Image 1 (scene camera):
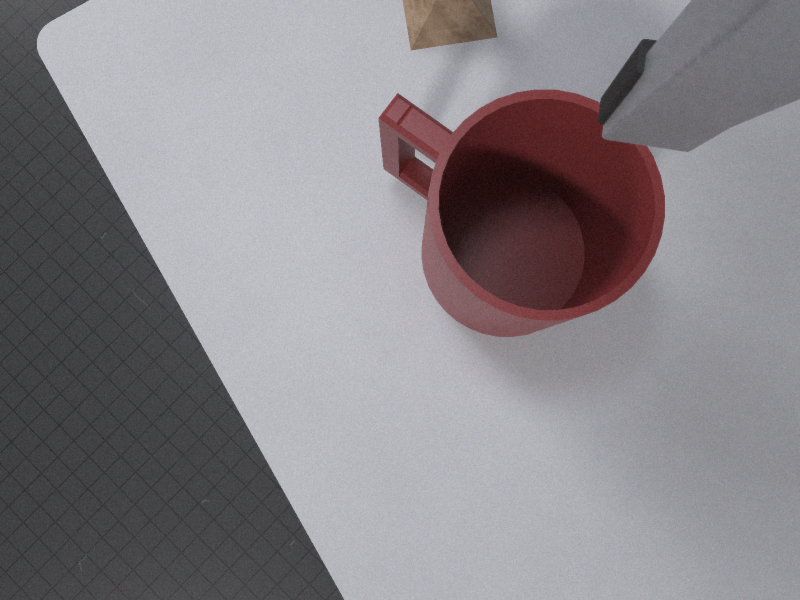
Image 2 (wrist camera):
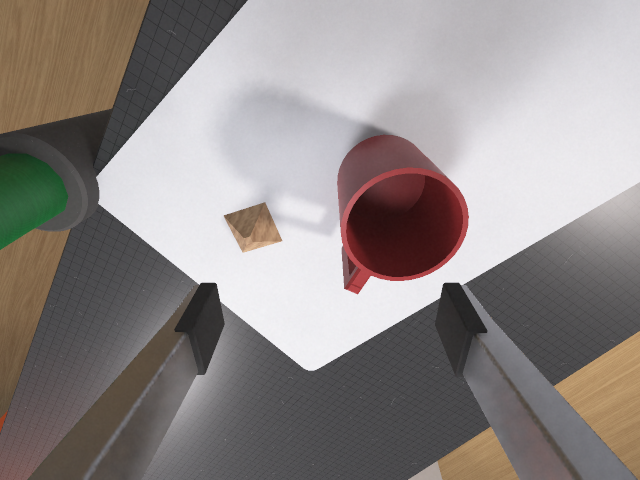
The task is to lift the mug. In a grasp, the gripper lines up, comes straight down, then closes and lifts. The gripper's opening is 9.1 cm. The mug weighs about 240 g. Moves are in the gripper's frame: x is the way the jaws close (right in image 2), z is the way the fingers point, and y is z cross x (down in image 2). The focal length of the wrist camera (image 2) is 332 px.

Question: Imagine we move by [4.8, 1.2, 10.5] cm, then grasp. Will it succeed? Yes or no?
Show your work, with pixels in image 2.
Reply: Open fingertips: [331, 222] and [460, 222]
Their height above the table: 7.4 cm
Way in: clear.
The fingers overlap it by 2.2 cm from their tips.
Width at the pads: 8.0 cm
Once gripped, the pads press on it head-on.
Weight: about 240 g
Center of mass: [385, 204], 0.2 cm horizontally from the middle of where it's gripped
The pads can hold that.
Answer: Yes

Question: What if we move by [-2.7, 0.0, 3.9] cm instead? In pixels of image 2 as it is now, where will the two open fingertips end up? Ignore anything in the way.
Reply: [190, 256] and [363, 256]

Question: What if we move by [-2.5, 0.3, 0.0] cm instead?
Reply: [164, 309] and [377, 309]

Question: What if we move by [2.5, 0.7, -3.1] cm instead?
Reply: [270, 377] and [533, 379]

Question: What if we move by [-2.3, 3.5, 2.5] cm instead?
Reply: [201, 324] and [370, 325]

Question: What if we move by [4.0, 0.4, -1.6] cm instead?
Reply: [315, 339] and [557, 340]

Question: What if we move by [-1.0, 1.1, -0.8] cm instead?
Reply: [196, 338] and [415, 339]

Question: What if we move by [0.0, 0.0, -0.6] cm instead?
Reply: [217, 313] and [442, 313]

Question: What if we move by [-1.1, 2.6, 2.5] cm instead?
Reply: [222, 311] and [395, 311]
